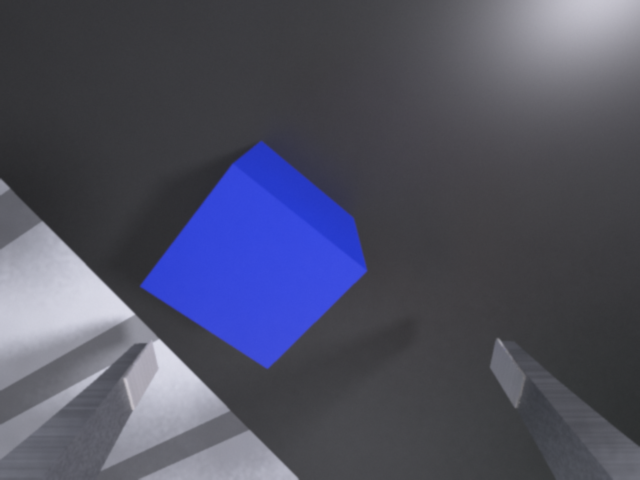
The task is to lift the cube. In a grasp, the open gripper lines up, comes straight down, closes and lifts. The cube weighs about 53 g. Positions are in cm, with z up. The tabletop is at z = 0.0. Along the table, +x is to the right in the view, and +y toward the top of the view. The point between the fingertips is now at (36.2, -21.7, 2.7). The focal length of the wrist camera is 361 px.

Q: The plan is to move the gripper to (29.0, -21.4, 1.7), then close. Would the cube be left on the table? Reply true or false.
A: true
